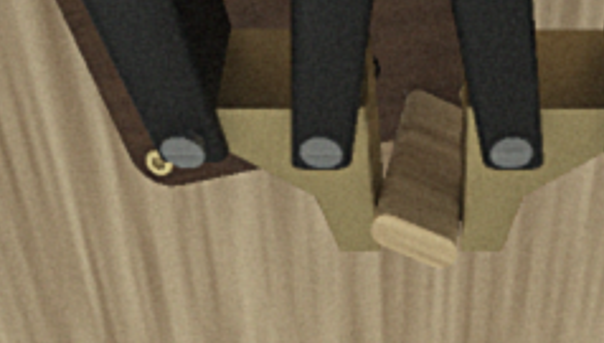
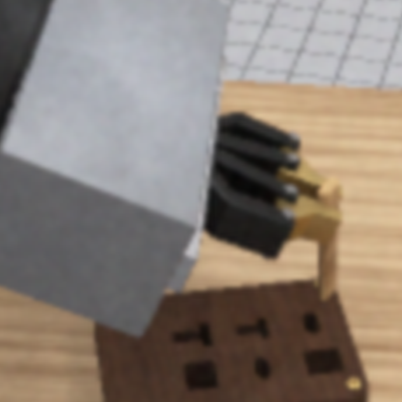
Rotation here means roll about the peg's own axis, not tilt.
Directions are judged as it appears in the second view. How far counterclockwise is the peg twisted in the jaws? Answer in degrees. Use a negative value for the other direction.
-23.9
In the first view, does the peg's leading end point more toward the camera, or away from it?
Away
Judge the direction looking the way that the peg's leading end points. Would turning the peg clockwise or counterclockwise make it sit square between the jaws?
Counterclockwise
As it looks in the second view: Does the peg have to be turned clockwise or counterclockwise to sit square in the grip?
Counterclockwise
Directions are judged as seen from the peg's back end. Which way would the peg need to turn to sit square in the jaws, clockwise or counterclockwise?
Counterclockwise
